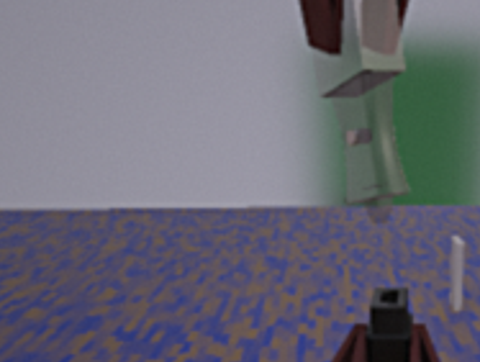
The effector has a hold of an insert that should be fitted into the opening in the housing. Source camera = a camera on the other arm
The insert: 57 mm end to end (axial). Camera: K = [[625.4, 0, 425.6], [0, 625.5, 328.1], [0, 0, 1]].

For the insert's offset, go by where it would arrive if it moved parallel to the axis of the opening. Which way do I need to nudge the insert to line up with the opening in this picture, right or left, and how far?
Right, 2 mm
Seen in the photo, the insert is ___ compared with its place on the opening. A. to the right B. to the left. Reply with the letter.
B
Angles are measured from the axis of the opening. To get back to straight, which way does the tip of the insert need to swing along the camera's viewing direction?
Away from the camera
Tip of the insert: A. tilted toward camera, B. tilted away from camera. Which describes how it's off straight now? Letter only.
A
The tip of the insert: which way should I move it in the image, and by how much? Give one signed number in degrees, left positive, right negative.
7°
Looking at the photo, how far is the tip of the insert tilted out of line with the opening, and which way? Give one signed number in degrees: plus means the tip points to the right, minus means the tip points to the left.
7°
